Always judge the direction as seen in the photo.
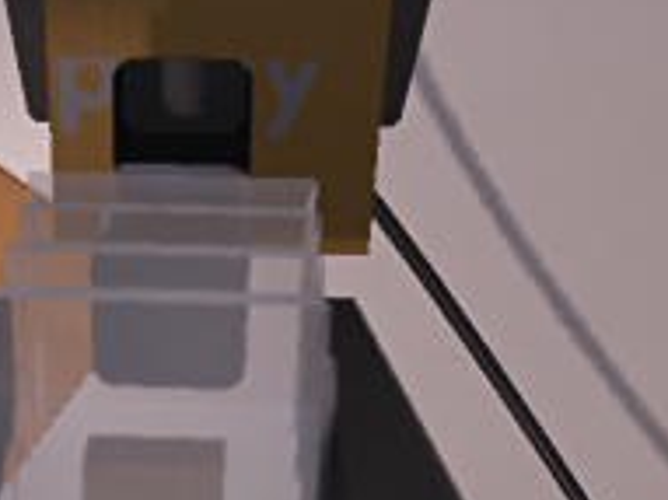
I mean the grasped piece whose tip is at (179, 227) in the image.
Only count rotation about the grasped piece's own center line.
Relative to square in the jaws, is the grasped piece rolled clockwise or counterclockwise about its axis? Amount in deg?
0°

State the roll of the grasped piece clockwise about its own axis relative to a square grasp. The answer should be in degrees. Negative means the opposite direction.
0
